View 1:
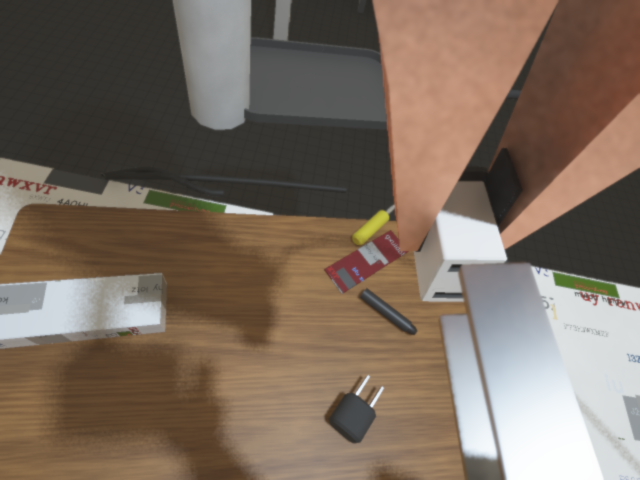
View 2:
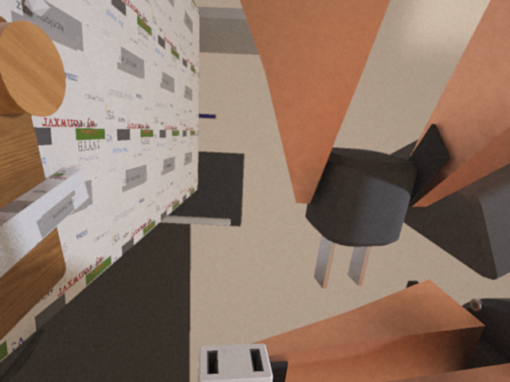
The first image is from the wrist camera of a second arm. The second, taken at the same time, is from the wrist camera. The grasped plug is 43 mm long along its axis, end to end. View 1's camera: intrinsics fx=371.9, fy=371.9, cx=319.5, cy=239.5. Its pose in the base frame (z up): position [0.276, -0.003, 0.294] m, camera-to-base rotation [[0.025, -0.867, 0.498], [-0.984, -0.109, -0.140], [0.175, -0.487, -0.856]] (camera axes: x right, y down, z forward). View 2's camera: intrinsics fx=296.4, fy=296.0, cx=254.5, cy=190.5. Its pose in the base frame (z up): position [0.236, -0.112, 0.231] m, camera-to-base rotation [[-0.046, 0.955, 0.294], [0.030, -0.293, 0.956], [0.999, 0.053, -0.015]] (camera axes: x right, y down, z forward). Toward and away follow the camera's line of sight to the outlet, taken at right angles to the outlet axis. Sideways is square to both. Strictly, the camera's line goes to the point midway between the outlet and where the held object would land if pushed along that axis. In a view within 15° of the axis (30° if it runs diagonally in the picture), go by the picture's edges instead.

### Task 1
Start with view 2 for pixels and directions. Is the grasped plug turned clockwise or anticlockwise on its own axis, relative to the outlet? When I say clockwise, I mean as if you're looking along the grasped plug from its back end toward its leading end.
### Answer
anticlockwise
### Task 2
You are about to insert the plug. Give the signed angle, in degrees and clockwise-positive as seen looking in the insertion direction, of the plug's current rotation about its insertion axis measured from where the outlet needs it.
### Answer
-6°
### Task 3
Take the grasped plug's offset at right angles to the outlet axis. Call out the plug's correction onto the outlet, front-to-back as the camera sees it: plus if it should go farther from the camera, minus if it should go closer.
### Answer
-23.2 mm
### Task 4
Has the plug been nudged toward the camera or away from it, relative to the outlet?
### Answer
Away from it
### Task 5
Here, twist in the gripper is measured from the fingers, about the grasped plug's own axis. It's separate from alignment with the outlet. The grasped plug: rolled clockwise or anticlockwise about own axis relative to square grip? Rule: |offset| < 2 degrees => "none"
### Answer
anticlockwise
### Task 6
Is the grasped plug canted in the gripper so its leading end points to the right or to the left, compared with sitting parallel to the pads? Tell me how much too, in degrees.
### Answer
5 degrees left
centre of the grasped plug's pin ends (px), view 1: (476, 293)
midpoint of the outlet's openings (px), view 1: (459, 282)
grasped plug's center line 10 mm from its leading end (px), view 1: (498, 387)
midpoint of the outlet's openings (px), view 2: (234, 360)
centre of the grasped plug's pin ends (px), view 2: (337, 282)
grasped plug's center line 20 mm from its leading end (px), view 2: (349, 226)
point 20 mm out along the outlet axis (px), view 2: (241, 302)
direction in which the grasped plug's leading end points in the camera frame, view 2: [-0.10, 0.95, 0.29]
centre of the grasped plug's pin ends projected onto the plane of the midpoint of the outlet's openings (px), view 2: (327, 327)
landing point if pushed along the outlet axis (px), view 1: (448, 173)
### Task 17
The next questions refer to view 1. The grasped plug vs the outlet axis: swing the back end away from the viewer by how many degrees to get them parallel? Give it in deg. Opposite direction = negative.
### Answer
0
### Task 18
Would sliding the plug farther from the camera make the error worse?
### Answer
No
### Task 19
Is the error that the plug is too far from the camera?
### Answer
No
